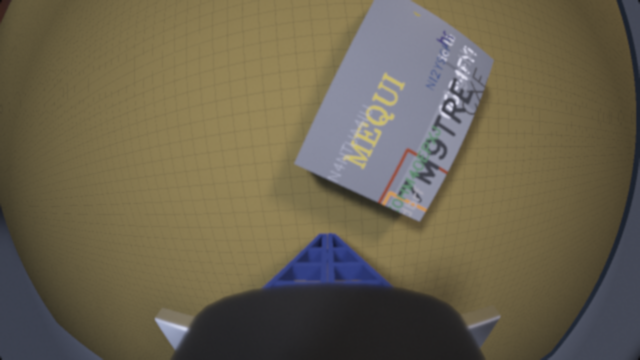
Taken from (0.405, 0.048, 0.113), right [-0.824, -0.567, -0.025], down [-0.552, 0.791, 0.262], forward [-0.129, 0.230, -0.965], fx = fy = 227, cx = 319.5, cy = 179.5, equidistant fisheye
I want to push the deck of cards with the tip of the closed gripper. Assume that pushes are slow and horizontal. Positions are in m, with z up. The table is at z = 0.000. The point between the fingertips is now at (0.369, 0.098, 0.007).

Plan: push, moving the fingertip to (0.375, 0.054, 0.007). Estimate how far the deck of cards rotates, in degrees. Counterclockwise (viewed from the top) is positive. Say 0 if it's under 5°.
0

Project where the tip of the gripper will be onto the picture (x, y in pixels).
(368, 167)

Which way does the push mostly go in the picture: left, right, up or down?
up

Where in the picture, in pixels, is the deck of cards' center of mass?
(402, 102)

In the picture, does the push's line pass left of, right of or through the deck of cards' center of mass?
Through it
